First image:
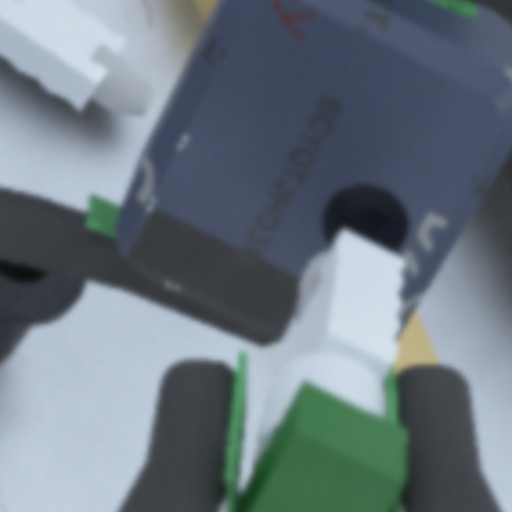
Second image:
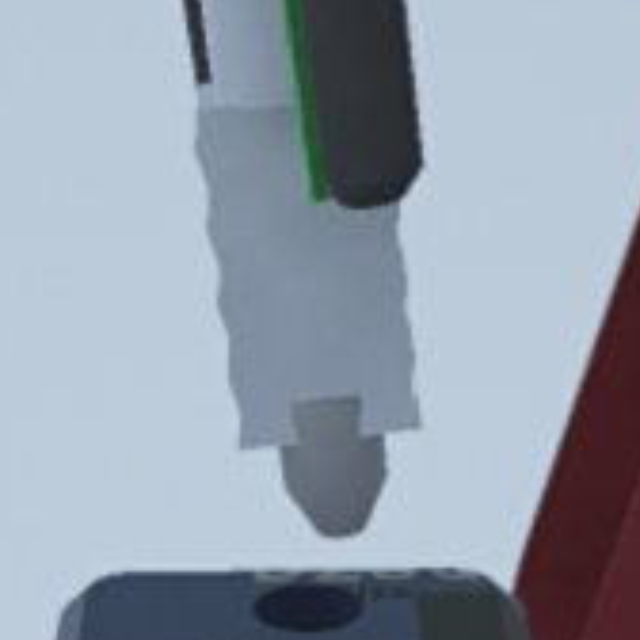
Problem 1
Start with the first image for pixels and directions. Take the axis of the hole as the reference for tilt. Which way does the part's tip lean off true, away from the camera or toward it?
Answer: Away

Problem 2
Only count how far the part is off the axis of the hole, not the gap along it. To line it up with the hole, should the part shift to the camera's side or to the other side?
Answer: the camera's side

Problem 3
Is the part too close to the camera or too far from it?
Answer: Too far

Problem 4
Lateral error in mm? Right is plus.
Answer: -1 mm
